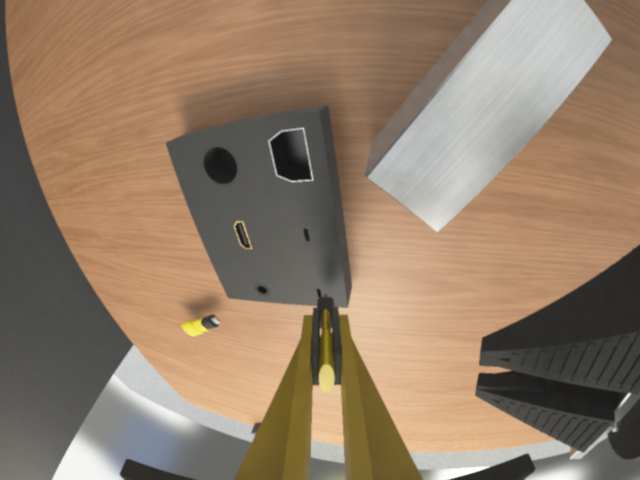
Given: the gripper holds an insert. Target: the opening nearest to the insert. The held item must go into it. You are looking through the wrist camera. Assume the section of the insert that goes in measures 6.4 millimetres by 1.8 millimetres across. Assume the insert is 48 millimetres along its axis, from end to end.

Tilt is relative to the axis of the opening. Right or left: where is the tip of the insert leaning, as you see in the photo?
left
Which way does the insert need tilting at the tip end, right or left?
Right
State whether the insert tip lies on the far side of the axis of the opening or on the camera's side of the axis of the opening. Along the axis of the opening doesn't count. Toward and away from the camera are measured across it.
Camera's side
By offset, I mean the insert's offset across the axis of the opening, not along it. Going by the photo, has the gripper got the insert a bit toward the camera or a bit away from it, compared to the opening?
A bit toward the camera, 3.2 mm.
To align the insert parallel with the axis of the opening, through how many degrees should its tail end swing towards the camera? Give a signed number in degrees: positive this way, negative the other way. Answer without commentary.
-15
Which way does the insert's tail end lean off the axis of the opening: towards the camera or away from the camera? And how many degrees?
15 deg towards
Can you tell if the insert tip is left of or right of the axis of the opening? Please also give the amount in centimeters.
0.37 cm right
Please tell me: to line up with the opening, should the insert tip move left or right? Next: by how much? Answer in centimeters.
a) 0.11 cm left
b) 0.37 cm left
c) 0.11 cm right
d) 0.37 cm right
b
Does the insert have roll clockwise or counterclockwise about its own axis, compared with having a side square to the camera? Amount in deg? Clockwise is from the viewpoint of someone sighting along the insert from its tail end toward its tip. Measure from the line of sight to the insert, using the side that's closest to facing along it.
0 deg
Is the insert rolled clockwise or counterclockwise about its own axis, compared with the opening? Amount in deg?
6 deg clockwise
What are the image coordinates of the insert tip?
(325, 298)
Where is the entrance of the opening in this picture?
(319, 293)
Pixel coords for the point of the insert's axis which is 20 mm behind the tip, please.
(325, 326)
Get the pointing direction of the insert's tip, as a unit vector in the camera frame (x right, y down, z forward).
[0.01, -0.38, 0.92]
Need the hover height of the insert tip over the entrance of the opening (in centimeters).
0.51
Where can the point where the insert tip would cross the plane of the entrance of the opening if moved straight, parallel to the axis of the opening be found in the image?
(327, 291)
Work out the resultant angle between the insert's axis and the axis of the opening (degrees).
18
